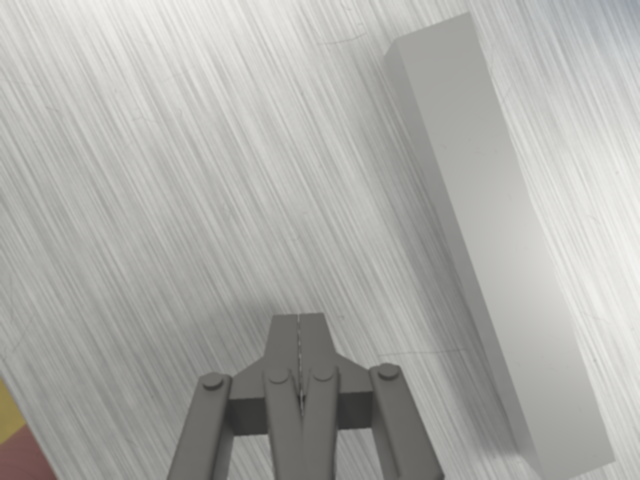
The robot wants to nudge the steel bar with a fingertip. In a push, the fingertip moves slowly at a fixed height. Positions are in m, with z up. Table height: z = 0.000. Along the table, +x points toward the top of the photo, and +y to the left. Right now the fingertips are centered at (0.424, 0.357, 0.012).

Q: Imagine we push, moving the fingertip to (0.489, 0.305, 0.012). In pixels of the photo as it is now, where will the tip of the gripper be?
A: (484, 101)

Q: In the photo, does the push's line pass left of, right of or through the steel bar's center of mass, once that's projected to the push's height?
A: Left of it

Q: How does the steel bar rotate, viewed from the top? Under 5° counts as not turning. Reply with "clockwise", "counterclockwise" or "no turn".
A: clockwise
